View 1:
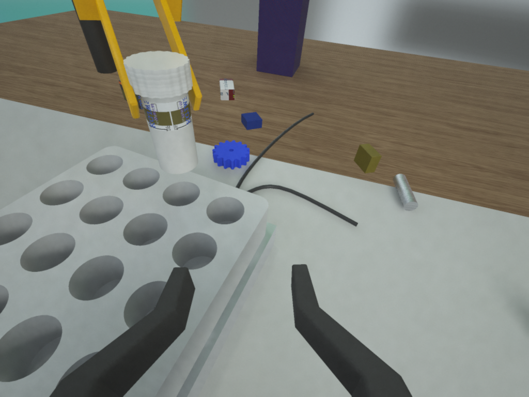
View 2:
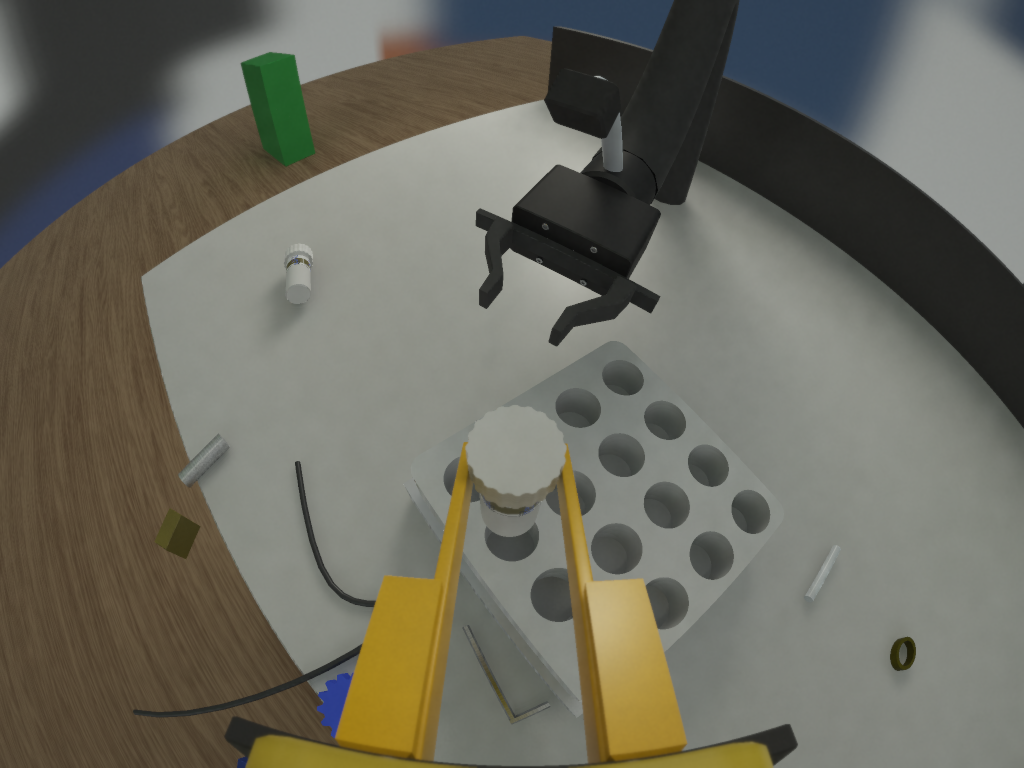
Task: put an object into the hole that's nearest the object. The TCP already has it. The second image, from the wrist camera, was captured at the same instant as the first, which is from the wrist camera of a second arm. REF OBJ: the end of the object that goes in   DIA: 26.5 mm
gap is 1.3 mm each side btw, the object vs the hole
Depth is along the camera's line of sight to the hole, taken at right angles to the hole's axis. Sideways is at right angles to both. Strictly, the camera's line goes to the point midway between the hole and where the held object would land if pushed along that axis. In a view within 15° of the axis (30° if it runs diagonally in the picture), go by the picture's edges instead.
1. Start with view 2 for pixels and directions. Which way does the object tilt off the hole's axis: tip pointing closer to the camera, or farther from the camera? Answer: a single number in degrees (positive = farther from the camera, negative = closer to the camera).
0

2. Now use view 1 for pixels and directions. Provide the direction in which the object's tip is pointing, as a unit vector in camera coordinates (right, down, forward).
[-0.06, 0.72, 0.70]

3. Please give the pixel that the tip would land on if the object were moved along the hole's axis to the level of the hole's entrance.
(186, 195)

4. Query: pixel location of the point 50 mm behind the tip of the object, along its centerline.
(164, 93)

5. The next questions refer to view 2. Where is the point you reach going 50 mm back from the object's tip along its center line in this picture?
(514, 469)

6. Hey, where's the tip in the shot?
(509, 510)

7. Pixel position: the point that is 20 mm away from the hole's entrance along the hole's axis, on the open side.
(513, 525)

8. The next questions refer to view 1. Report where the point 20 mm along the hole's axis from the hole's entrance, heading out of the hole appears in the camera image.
(177, 173)

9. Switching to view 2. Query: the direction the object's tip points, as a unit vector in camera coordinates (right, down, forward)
[-0.04, 0.56, 0.83]

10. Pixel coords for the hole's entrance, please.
(511, 535)

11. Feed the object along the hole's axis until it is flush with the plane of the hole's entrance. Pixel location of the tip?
(507, 528)

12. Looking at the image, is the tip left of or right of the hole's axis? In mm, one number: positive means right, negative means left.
-2.8

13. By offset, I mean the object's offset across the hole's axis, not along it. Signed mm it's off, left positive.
2.8 mm

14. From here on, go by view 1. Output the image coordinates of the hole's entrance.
(181, 193)

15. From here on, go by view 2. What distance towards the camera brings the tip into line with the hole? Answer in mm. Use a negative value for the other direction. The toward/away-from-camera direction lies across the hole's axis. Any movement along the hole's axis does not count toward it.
+3.6

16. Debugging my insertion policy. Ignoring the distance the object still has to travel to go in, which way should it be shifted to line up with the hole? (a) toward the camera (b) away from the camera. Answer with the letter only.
a

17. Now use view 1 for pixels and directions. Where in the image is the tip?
(179, 163)

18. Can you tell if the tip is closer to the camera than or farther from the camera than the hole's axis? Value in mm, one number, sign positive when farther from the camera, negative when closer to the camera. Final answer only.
-3.5

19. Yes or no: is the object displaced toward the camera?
Yes
